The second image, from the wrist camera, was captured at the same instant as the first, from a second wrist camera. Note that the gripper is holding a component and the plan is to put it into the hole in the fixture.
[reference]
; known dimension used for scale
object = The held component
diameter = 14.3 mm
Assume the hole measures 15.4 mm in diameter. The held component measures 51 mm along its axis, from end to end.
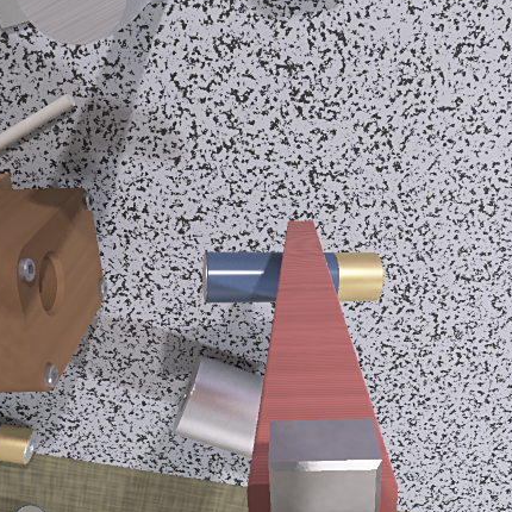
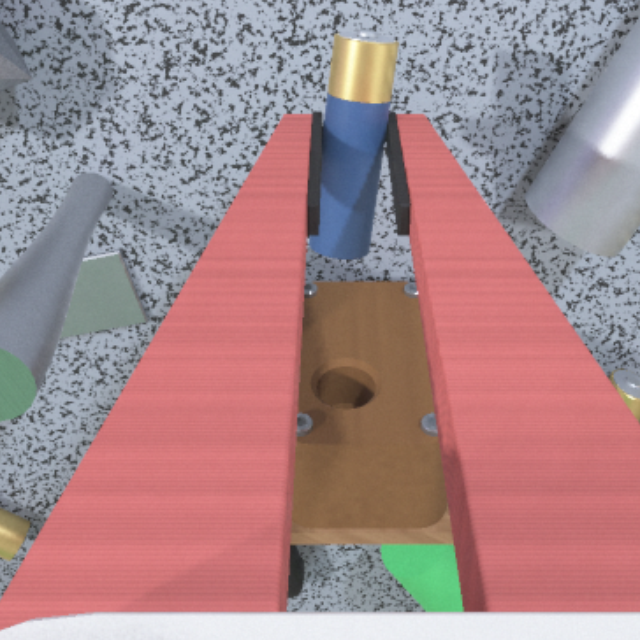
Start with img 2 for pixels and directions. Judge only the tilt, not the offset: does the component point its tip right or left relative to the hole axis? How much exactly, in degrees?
left, 7°
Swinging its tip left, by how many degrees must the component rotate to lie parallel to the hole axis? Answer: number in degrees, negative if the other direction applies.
-7
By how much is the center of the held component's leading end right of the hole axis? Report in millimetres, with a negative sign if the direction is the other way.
-2
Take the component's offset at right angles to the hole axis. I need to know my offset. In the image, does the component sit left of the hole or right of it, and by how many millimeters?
Left of it, 2 mm
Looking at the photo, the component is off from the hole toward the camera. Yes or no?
Yes
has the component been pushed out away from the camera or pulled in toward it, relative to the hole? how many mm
pulled in toward the camera, 3 mm
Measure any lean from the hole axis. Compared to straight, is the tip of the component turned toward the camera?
Yes
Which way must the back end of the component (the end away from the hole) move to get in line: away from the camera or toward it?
Toward it
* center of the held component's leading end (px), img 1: [204, 277]
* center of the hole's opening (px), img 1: [52, 283]
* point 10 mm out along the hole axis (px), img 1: [87, 282]
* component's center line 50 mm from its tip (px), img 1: [375, 276]
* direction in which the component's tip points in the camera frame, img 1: [-0.98, 0.00, -0.22]
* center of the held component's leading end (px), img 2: [339, 248]
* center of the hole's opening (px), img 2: [346, 382]
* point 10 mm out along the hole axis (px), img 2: [346, 352]
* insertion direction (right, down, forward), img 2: [0.00, 0.91, 0.42]
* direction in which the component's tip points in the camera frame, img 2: [-0.12, 0.96, 0.23]
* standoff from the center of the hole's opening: 44 mm
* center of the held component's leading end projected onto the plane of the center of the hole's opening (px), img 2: [338, 390]
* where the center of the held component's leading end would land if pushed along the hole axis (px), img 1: [47, 281]
